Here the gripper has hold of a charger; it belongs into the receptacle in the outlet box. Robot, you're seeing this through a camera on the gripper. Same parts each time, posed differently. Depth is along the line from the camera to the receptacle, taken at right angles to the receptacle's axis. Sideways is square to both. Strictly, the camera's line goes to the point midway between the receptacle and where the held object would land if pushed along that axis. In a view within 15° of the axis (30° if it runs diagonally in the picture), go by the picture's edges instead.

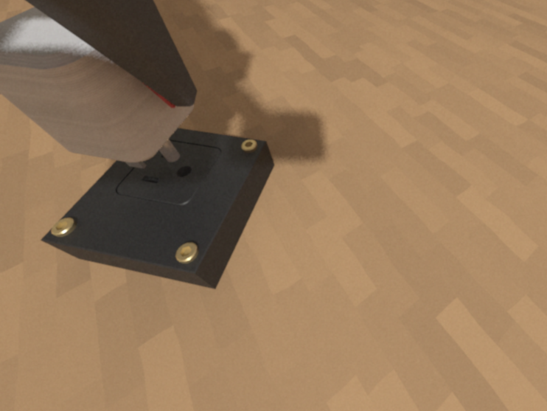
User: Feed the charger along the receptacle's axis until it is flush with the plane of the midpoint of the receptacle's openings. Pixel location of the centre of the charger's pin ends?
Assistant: (171, 169)
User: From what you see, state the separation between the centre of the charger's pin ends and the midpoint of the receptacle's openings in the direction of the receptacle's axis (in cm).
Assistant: 0.87 cm

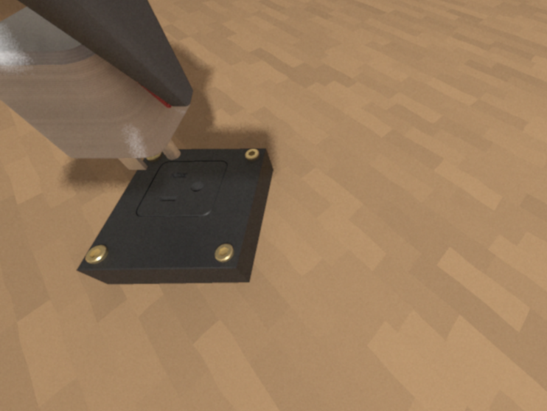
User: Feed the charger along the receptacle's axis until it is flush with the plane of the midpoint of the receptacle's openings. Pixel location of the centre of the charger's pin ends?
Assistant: (184, 186)
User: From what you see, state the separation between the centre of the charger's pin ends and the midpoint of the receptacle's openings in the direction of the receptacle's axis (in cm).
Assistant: 2.18 cm

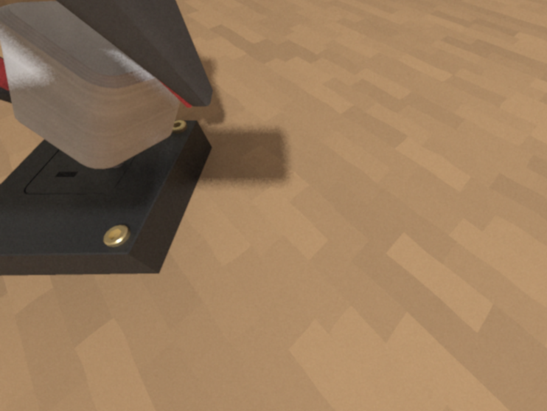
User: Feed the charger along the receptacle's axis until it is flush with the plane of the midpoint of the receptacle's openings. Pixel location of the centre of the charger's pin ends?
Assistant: (108, 160)
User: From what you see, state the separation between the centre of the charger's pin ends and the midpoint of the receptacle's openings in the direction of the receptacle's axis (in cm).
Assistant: 0.39 cm
